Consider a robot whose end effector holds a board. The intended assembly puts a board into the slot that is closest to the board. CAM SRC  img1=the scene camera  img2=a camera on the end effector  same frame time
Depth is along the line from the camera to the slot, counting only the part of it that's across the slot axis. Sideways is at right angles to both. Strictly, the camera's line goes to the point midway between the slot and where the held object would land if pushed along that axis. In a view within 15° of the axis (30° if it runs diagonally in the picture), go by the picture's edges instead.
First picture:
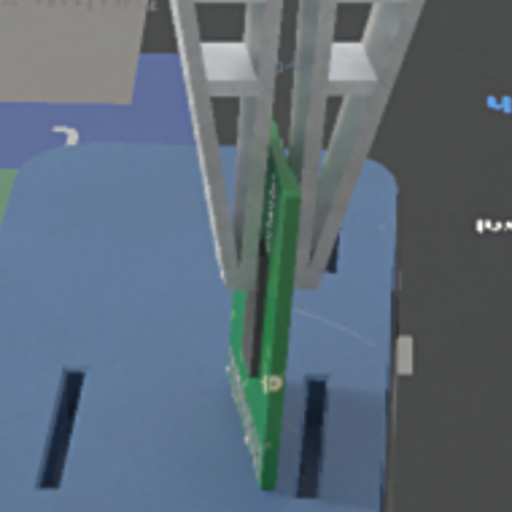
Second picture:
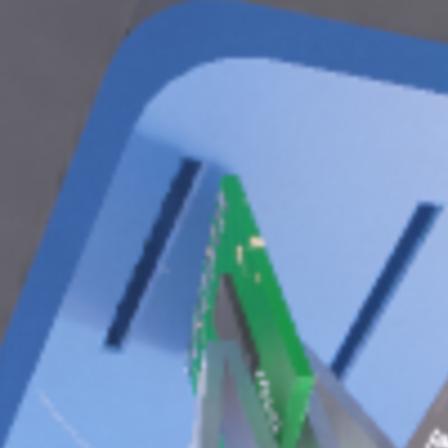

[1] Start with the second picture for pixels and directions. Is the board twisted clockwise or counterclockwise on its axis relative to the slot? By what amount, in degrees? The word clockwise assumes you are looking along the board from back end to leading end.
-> Counterclockwise, 13°

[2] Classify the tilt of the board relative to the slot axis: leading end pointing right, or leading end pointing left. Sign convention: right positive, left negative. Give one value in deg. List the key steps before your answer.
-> Leading end at [210, 270]
10 mm back along its center line: [228, 327]
If it were straight, that would be at [234, 328]
The difference has a component of 5.1 px left
At about 10.43 px/mm, that's 5.1 / 10.43 = 0.5 mm
Its back end leans asin(0.5 / 10) = 3° that way, so its leading end points right
=> 3

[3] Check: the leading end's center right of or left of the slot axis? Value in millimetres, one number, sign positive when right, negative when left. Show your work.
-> Leading end at [210, 270], slot at [151, 260]
Gap along the axis ≈ 0.4 mm
Pushed straight in, it lands at [209, 268]
Its miss has a component of 50.4 px right
Scale that way ≈ 9.92 px/mm
Offset = 50.4 / 9.92 = 5.1 mm
=> 5.1

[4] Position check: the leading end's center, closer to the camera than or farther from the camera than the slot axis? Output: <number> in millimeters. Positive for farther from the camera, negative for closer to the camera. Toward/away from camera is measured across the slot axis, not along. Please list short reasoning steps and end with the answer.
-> The second picture: leading end at [210, 270], slot at [151, 260]
The first picture: leading end at [250, 429], slot at [312, 434]
Let g be the gap along the axis, d the offset away from the second picture's camera, and s the offset to the right in the second picture
s ≈ 5.1 mm
In the second picture it looks 3.2 mm out along the axis: 0.6 g + 0.8 d - 0.02 s = 3.2
In the first picture it looks 0.4 mm out along the axis: 0.86 g + 0.42 d - 0.3 s = 0.4
Solving: g = 0.4 mm, d = 3.9 mm
=> 3.9

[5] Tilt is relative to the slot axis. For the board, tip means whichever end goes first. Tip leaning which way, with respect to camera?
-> Away from the camera.

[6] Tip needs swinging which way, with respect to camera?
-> Toward the camera.

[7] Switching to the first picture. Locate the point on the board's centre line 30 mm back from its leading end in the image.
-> [271, 171]

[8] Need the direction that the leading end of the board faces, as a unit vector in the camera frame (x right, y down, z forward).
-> [-0.09, 0.93, 0.36]

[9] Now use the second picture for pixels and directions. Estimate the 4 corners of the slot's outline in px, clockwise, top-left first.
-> [185, 160], [204, 163], [120, 350], [103, 348]

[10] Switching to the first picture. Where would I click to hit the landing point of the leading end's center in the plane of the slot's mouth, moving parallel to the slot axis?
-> [250, 432]

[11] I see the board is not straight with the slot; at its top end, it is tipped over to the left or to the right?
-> It is tipped to the right.

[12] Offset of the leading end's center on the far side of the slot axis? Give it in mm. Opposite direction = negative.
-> 0.2
